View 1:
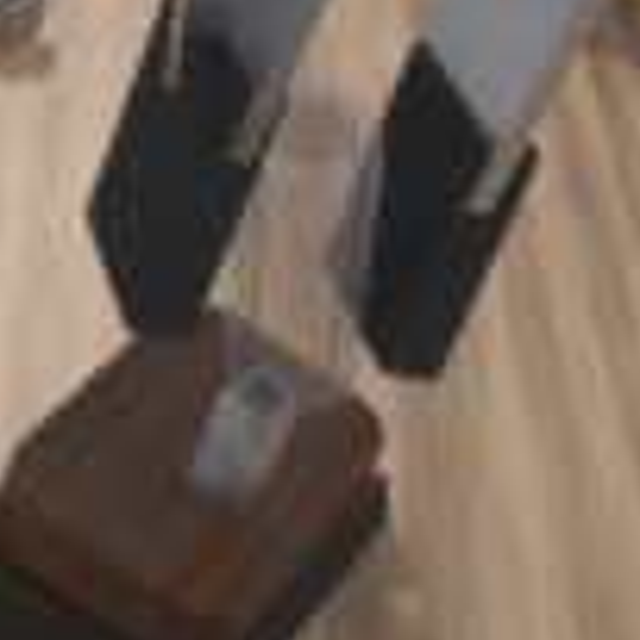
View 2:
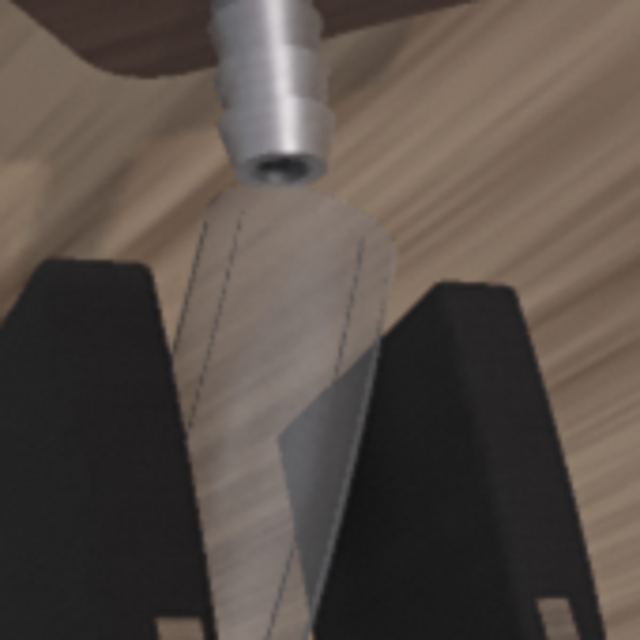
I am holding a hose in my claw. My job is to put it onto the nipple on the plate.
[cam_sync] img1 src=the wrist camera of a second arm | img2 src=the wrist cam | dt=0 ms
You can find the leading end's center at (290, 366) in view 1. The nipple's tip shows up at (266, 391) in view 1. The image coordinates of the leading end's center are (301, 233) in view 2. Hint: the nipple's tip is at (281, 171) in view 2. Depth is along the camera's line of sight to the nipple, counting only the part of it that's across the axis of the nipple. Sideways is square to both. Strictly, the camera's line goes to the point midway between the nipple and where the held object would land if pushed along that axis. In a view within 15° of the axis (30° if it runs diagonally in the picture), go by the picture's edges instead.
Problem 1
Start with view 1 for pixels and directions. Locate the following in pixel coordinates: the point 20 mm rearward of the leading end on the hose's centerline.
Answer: (301, 249)
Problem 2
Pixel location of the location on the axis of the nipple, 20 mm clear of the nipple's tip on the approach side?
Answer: (323, 272)
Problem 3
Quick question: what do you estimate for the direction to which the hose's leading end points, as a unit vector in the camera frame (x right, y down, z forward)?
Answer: [-0.12, 0.67, 0.73]
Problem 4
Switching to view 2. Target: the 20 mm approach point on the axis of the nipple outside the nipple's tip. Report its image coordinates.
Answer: (296, 438)
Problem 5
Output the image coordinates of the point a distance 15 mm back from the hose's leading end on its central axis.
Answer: (257, 423)
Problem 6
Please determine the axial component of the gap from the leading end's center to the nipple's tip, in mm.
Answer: 4.7 mm
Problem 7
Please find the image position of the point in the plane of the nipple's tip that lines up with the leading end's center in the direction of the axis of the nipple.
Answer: (296, 174)
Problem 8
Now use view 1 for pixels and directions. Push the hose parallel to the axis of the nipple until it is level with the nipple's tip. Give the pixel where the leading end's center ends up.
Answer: (277, 393)
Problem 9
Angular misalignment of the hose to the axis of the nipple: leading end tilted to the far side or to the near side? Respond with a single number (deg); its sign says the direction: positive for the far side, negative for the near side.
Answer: 10
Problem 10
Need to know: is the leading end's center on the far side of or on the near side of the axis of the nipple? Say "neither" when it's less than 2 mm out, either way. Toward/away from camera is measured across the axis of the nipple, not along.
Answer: neither
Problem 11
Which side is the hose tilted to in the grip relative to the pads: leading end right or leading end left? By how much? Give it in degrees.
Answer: Right, 21°
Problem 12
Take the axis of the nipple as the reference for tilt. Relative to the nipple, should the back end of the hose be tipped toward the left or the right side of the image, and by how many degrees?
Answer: Toward the right side, 13 degrees
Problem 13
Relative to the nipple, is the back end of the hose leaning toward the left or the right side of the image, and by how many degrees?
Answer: Toward the left side, 13 degrees
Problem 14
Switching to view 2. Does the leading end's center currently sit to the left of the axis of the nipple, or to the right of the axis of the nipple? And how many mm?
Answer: Right, 1.1 mm
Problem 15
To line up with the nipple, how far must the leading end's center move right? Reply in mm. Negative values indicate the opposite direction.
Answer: -1.1
